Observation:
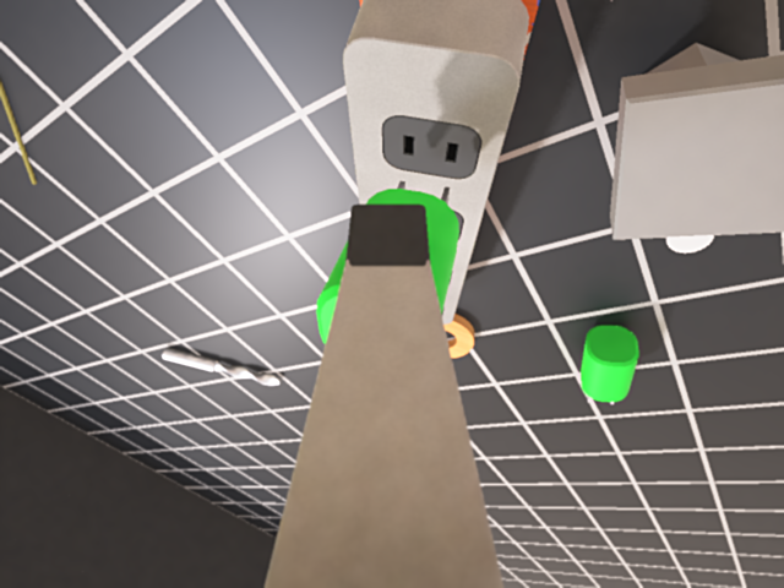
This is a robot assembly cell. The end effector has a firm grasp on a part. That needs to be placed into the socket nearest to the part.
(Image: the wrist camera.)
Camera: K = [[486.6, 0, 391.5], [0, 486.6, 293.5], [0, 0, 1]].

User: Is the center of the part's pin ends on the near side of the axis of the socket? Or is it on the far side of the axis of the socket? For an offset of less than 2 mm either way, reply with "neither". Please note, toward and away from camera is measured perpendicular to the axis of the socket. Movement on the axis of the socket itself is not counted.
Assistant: far side
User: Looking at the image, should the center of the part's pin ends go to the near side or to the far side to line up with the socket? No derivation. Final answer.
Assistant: near side
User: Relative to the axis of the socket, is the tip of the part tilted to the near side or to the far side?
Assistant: far side
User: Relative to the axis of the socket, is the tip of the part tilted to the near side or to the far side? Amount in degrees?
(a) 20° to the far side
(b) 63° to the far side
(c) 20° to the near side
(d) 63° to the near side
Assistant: a
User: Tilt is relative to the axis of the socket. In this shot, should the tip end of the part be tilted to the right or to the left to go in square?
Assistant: It should be tilted to the left.
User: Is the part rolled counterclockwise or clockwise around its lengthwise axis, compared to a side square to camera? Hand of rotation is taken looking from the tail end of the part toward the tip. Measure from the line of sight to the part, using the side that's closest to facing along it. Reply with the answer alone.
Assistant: counterclockwise
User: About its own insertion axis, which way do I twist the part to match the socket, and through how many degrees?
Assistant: Clockwise, through 4 degrees.
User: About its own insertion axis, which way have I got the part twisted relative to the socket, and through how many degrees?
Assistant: Counterclockwise, through 4 degrees.
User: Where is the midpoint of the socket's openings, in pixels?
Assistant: x=430, y=149
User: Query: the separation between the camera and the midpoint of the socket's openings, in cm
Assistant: 14.7 cm
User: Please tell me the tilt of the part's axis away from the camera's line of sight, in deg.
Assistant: 34°
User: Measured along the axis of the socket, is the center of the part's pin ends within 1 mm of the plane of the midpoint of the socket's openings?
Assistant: no
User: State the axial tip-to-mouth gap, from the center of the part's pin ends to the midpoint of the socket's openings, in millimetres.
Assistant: 12.8 mm
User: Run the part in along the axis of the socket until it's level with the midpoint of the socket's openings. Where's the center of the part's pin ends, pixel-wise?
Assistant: x=432, y=158
